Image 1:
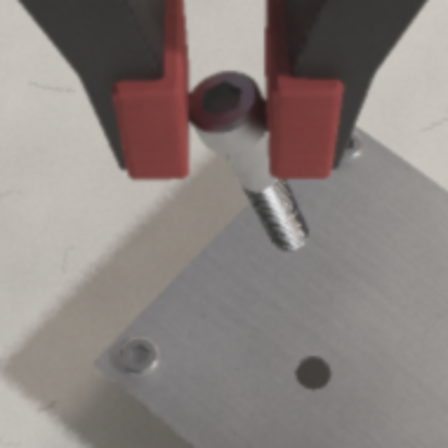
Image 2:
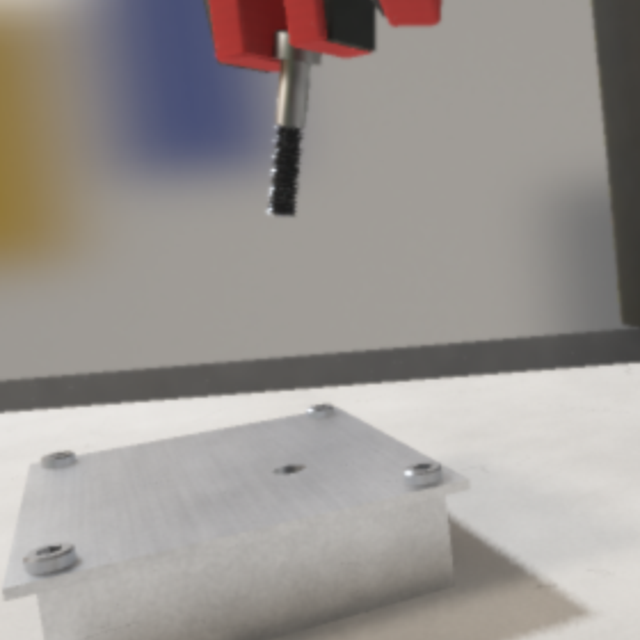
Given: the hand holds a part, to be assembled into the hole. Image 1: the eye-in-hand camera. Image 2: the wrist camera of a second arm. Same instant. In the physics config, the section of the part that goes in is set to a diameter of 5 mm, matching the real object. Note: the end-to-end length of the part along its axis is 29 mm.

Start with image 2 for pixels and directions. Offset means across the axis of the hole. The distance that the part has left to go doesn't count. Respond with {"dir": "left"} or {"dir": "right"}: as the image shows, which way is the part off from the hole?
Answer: {"dir": "right"}

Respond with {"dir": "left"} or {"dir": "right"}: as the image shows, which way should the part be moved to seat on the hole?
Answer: {"dir": "left"}

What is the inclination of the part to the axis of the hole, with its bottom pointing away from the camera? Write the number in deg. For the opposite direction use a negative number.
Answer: 10.0

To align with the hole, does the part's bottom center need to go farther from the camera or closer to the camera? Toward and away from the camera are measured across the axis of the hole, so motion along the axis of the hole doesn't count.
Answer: Farther

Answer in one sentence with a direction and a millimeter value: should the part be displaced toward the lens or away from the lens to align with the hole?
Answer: It should be displaced 5 mm away from the lens.
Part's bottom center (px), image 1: (289, 234)
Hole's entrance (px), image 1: (313, 372)
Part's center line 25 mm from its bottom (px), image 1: (233, 121)
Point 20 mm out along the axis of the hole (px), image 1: (323, 323)
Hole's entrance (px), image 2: (289, 469)
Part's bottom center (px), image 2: (281, 215)
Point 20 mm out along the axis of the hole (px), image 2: (275, 357)
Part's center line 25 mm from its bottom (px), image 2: (296, 60)
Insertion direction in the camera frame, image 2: [0.10, 0.99, 0.11]
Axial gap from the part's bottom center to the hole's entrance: 44 mm
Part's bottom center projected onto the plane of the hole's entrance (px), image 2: (313, 472)
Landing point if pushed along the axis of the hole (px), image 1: (276, 365)
